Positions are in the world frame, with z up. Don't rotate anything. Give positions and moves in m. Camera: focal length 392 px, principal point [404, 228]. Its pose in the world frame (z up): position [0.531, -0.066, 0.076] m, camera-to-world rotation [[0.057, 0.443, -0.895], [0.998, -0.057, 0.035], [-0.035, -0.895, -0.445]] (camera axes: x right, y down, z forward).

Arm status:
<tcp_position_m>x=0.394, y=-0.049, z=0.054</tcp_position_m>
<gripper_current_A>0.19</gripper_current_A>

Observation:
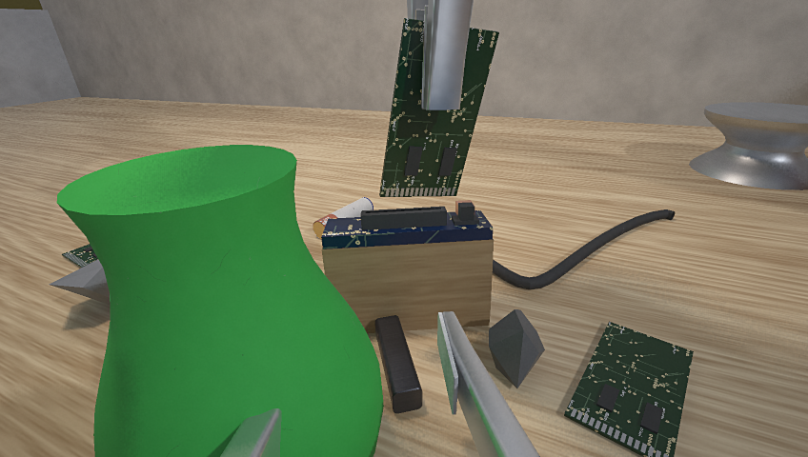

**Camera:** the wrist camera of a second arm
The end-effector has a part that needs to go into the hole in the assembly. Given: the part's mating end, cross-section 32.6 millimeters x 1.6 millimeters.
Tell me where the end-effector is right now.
x=0.394, y=-0.049, z=0.054
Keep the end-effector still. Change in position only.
x=0.000, y=0.000, z=0.000
